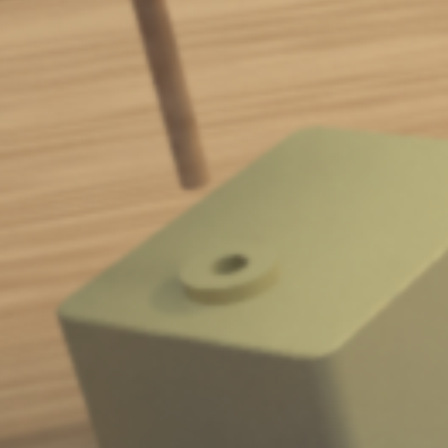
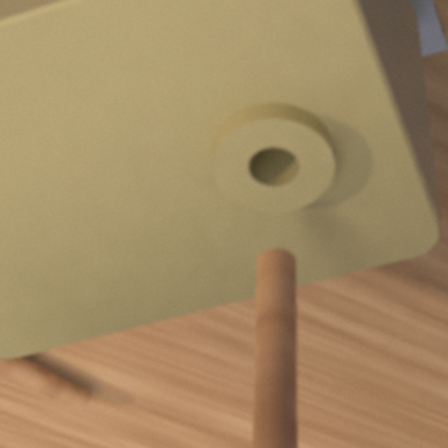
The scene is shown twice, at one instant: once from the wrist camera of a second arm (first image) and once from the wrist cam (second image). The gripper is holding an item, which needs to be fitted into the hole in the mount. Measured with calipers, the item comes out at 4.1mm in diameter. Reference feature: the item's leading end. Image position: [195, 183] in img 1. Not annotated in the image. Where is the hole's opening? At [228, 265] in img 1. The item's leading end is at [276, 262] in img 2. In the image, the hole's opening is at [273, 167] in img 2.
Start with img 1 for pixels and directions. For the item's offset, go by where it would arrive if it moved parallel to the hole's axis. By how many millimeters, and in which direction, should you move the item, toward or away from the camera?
2.1 mm toward the camera

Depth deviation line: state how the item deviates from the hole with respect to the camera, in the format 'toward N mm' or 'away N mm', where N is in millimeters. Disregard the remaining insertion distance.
away 2.1 mm

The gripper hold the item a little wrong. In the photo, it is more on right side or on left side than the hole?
Left side

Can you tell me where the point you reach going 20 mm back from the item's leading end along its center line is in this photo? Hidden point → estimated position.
[159, 41]

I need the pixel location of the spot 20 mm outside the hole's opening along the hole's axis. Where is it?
[193, 129]

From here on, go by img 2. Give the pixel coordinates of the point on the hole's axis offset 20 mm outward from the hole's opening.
[273, 305]

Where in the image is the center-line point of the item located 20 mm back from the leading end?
[275, 416]

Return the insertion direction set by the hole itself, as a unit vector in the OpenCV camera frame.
[-0.03, -0.77, 0.64]

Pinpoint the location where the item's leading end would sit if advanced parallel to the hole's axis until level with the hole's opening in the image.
[276, 184]

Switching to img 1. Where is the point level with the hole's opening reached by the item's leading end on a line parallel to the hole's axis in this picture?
[216, 260]
